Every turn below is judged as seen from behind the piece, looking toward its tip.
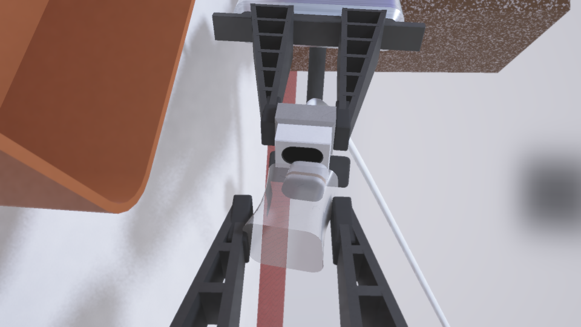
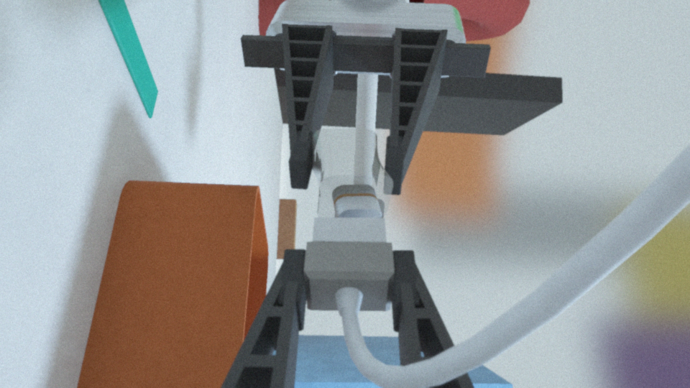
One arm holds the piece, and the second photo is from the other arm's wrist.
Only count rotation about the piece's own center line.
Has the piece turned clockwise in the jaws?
No
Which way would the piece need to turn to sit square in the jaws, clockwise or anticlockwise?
Clockwise
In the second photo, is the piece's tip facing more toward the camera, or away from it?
Toward
